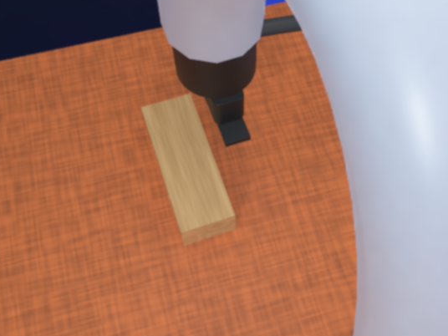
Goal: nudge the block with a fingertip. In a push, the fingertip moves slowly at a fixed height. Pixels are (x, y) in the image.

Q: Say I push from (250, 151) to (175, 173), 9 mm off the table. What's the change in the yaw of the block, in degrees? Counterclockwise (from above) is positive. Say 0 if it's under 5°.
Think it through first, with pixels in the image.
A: In the image, it goes mostly left.
The center of mass is at (187, 166).
The push's line passes through the center of mass.
Pushing left, through the center of mass, slides it with almost no turn.
Answer: 0
